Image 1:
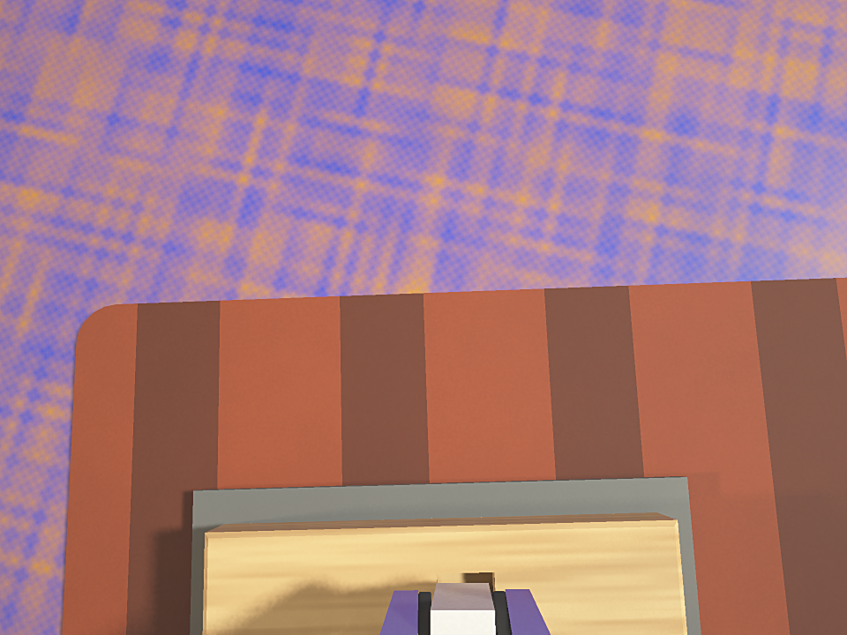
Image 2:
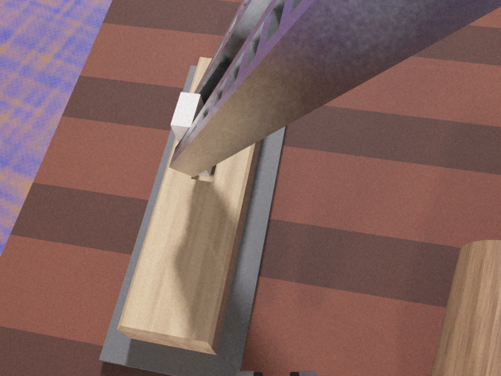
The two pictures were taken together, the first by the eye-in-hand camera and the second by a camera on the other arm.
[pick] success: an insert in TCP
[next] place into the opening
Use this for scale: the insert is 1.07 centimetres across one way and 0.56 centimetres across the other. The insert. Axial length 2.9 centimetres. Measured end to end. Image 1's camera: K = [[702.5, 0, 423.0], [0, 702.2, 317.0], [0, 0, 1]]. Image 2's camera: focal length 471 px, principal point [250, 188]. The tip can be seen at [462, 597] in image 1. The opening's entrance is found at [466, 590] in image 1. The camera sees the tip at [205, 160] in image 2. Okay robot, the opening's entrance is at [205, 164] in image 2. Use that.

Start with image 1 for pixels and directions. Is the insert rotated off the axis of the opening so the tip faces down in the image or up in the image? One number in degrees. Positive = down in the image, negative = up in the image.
+3
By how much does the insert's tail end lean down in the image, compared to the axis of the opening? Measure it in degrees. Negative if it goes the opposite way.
-3
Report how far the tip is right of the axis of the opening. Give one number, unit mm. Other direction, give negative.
-1
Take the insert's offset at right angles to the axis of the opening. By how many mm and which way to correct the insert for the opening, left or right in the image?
1 mm right
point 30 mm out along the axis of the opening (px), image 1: [472, 629]
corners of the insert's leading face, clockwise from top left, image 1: [436, 583], [488, 582], [489, 612], [436, 612]
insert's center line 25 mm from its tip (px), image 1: [462, 623]
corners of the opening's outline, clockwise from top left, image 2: [199, 147], [220, 150], [212, 182], [190, 178]
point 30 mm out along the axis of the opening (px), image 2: [191, 109]
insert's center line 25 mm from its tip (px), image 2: [188, 116]
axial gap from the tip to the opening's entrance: 4 mm
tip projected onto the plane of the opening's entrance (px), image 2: [206, 166]
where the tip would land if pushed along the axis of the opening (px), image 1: [462, 593]
